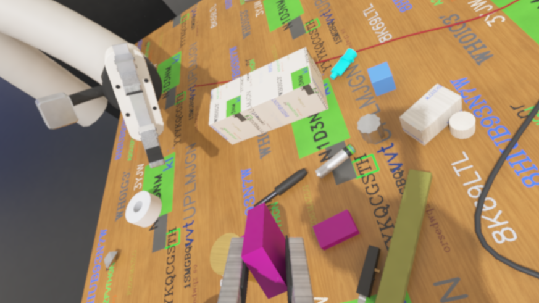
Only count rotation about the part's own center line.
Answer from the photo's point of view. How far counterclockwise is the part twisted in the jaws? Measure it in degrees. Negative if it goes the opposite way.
27.8
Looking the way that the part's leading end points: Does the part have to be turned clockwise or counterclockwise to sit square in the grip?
clockwise
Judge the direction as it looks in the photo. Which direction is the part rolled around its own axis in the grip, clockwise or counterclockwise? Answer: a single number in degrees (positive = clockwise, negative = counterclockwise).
-27.8
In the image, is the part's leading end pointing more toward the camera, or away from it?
away
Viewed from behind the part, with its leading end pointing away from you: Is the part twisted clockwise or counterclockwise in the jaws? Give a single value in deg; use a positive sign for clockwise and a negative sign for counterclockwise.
-27.8
